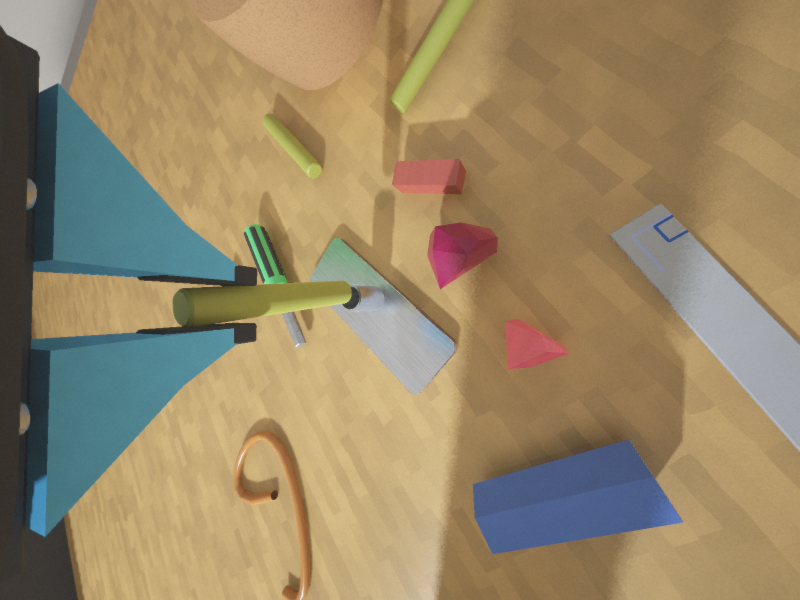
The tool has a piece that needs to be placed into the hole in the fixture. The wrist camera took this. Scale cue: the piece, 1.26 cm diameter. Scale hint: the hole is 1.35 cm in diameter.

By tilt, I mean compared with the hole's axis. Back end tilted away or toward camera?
away
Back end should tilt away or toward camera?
toward
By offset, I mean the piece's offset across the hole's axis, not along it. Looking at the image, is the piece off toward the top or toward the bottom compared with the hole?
It's off toward the top of the image.
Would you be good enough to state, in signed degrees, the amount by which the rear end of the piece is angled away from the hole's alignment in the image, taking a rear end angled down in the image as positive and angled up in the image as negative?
+6°
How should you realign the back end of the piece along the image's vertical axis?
Tilt it up
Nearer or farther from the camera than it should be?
nearer
